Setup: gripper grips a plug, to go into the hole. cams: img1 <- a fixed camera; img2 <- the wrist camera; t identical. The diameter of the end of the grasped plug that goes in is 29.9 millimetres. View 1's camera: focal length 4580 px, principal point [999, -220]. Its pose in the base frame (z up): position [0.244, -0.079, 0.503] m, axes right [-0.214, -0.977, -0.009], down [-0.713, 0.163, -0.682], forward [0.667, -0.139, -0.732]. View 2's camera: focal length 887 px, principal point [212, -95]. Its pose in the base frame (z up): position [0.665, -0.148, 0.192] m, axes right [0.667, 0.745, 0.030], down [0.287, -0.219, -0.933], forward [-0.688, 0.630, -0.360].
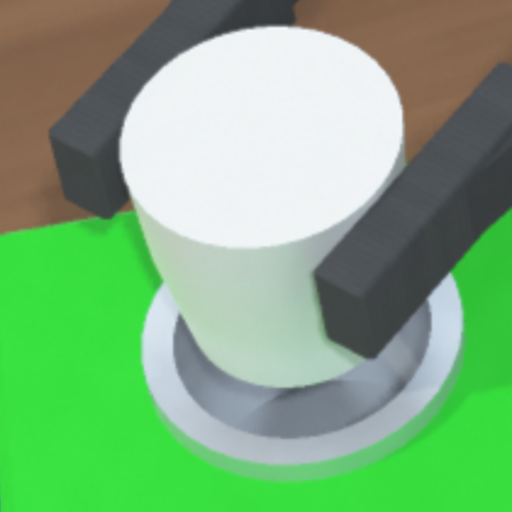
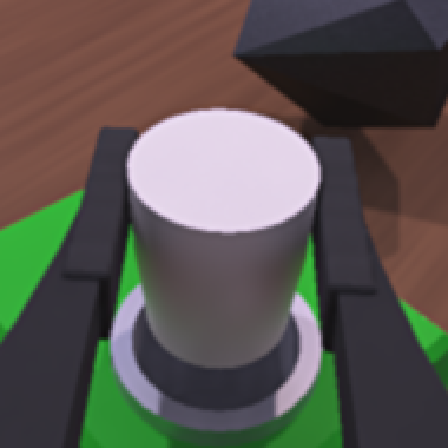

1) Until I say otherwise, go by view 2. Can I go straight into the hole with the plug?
Yes. It's lined up and straight, so slide it straight in.

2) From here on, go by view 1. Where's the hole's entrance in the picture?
[302, 331]

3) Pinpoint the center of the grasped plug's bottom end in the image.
[295, 300]

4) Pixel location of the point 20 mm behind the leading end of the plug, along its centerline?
[274, 195]

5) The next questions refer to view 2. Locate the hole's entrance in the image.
[216, 335]

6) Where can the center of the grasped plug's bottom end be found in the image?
[217, 309]

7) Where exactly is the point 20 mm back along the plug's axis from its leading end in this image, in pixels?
[221, 218]

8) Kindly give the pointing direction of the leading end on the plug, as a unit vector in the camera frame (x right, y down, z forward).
[-0.03, 0.93, 0.36]

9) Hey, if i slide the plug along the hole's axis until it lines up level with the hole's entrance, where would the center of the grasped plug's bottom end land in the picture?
[216, 335]

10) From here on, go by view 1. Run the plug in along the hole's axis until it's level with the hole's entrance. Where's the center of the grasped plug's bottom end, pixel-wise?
[302, 331]

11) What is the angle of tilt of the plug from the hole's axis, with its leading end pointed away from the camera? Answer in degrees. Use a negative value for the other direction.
0
